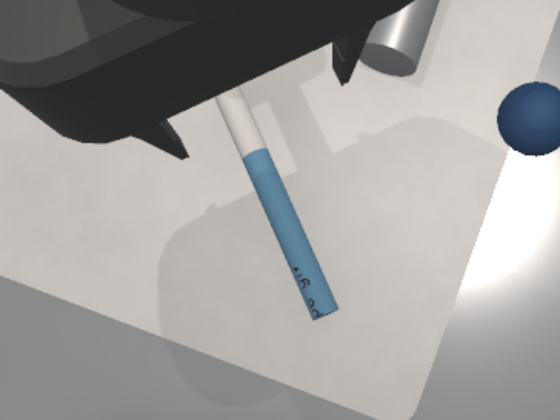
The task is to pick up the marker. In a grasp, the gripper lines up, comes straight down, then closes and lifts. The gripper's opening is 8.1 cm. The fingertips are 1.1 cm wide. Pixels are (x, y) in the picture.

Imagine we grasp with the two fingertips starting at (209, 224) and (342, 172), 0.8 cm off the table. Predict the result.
It's held firmly, and lifts cleanly.
